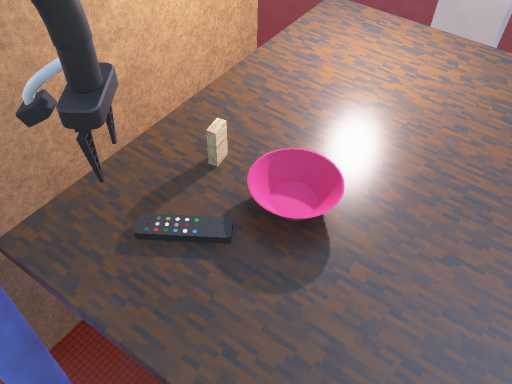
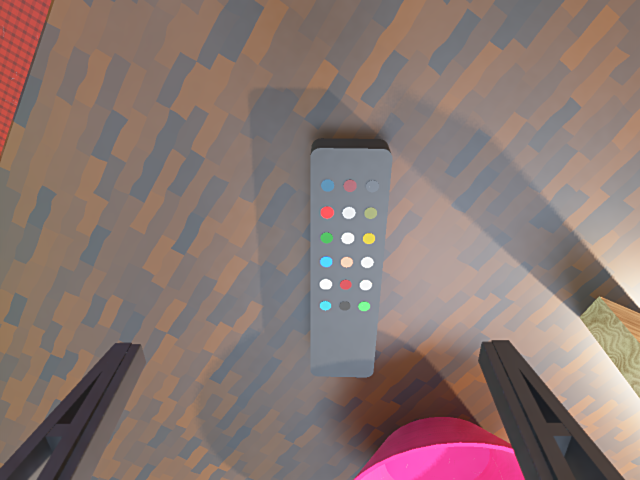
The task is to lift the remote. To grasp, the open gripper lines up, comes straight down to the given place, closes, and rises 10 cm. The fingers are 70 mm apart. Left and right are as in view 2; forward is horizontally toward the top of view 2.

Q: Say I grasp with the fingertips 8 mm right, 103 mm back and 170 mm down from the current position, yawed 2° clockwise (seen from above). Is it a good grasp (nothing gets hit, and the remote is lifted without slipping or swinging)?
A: Yes
